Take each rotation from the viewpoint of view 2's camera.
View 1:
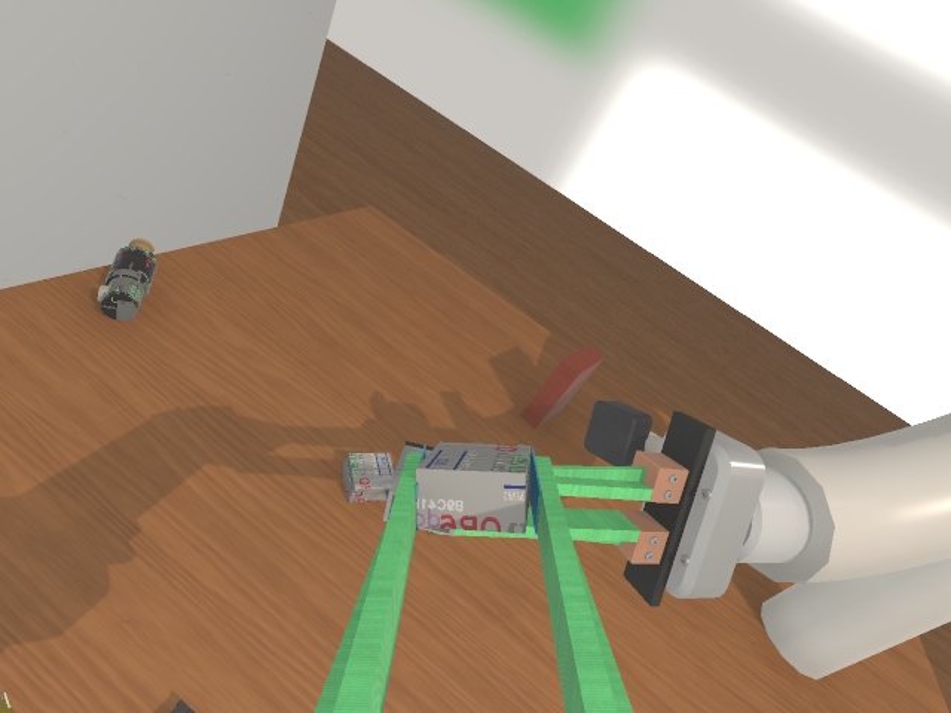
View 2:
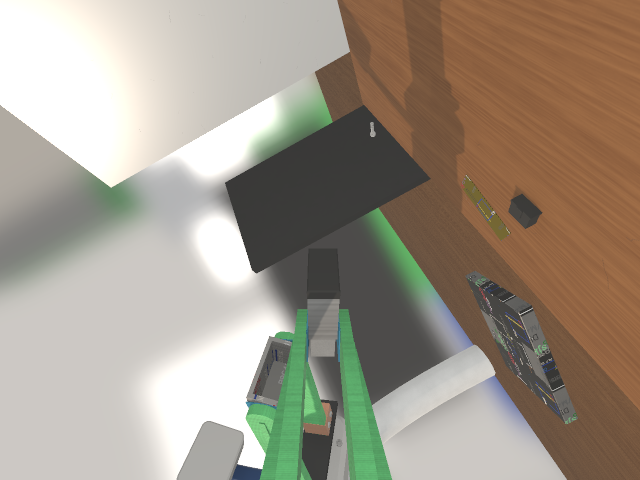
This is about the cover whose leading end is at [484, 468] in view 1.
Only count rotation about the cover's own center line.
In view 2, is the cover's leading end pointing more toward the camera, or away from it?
Toward
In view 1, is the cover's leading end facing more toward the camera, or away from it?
Away
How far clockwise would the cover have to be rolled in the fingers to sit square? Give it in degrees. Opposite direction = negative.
-2
